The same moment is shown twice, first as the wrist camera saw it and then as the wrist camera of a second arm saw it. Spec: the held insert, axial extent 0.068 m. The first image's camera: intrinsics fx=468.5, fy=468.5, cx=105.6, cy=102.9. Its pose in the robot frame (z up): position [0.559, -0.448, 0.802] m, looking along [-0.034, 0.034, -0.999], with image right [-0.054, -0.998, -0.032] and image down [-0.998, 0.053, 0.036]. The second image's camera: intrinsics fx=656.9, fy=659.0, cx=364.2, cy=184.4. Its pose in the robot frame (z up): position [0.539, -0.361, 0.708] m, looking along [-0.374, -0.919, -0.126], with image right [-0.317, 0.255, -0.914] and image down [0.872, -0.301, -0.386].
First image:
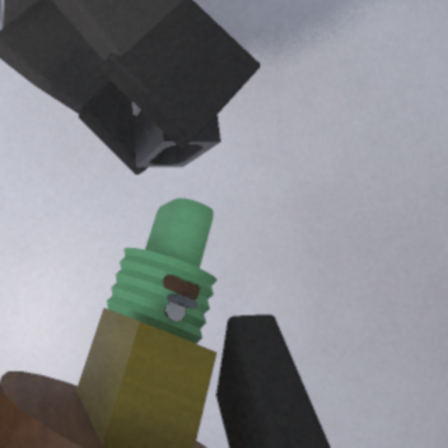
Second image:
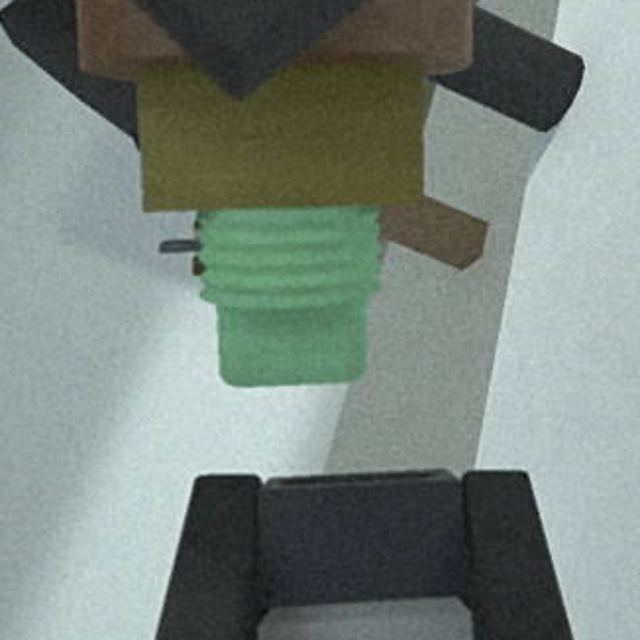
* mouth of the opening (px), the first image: (174, 155)
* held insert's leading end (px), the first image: (184, 209)
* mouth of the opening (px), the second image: (358, 478)
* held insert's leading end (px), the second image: (294, 374)
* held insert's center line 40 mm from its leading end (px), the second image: (285, 102)
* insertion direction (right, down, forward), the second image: [0.04, 0.95, -0.30]
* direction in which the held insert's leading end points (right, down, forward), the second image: [0.02, 1.00, 0.09]
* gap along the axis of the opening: 14.7 mm
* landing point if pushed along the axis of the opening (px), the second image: (296, 483)
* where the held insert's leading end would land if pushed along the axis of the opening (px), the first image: (178, 146)
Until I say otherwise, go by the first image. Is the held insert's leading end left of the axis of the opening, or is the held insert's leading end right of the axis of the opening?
right
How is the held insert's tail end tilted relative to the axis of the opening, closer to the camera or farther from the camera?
closer
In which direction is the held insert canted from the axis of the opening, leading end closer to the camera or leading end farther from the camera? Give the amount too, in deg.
farther, 8°
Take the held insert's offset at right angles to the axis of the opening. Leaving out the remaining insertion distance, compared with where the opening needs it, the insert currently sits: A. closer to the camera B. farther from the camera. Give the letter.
A
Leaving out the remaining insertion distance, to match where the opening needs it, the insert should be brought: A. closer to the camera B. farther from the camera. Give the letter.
B
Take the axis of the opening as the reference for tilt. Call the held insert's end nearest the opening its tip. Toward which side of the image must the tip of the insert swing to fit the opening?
Left
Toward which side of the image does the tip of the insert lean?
Right
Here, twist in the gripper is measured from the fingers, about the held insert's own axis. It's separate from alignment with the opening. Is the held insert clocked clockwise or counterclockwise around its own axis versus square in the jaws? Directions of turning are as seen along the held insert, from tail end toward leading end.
clockwise
